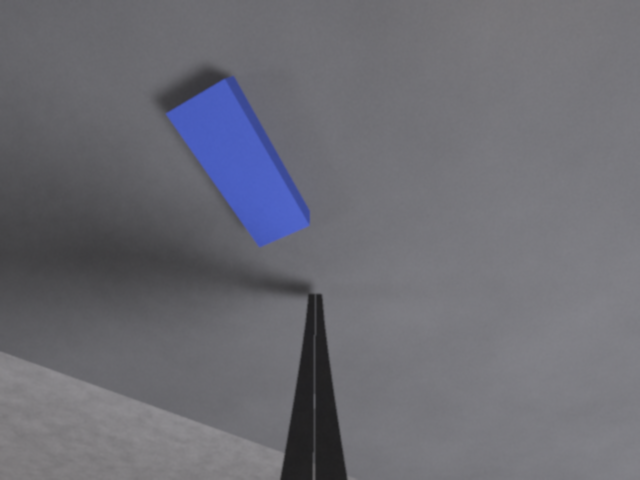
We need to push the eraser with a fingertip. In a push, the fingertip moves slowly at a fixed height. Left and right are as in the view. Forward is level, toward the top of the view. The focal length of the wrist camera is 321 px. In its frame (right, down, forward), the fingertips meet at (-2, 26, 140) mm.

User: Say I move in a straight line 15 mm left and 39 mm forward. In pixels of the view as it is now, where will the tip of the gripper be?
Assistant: (272, 218)

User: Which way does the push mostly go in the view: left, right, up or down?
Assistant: up

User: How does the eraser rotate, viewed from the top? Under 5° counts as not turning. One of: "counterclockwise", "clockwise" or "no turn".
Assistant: no turn
